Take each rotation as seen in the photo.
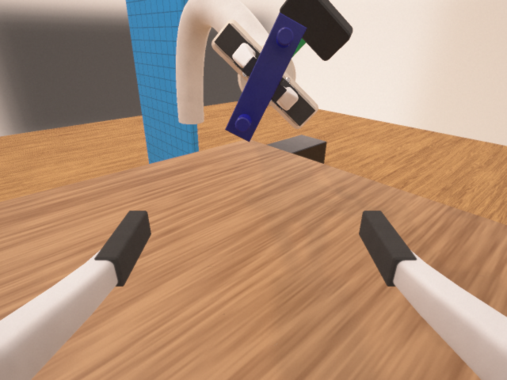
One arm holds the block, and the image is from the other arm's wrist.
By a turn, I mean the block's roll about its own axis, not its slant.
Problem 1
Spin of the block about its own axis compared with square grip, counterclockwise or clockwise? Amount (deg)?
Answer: counterclockwise, 16 deg
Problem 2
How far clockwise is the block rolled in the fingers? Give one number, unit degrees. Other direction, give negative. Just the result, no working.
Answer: -16
